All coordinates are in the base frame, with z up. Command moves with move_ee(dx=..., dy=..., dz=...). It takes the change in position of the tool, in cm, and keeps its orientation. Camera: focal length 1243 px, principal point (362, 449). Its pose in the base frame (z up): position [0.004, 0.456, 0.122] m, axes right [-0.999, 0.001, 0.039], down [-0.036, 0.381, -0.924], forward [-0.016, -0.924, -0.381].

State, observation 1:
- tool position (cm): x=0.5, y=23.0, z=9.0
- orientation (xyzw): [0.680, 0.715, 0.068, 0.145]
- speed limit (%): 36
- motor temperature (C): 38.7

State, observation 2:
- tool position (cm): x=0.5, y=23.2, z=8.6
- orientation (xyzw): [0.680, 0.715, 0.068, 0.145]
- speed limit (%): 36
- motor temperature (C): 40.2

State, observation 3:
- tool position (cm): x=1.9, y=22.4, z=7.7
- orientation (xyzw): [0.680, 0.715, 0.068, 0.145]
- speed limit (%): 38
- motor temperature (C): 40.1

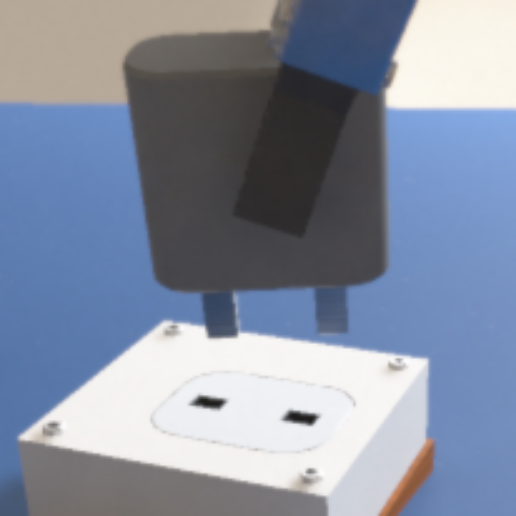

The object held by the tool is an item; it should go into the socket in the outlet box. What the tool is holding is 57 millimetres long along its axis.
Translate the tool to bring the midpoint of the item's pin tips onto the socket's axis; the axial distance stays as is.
move_ee(dx=0.7, dy=-1.2, dz=0.1)
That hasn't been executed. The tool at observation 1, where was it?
x=0.5, y=23.0, z=9.0
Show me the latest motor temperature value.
40.1 C
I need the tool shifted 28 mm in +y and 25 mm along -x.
move_ee(dx=-2.5, dy=2.8, dz=0.0)
